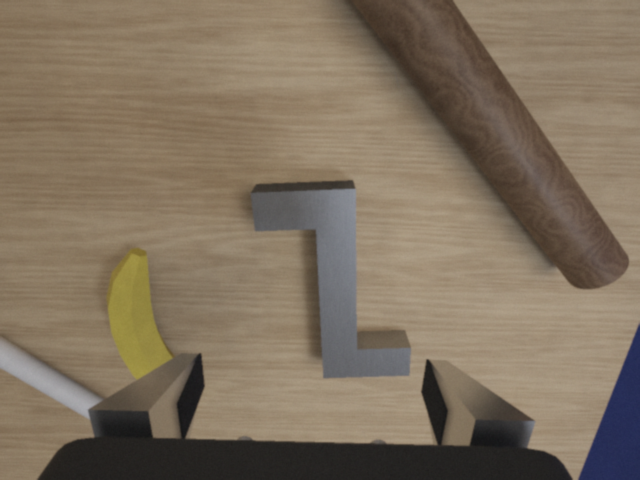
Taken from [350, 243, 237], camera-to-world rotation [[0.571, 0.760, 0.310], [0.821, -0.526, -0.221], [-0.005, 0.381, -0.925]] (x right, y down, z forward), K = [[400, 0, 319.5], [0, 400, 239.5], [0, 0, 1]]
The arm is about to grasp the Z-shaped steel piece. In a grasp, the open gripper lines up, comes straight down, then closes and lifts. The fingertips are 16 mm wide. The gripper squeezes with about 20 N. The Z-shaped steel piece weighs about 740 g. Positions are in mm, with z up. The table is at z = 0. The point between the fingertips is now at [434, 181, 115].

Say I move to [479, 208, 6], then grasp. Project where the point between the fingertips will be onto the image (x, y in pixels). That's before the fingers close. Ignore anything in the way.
[389, 284]

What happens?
A finger hits the Z-shaped steel piece on the way in.
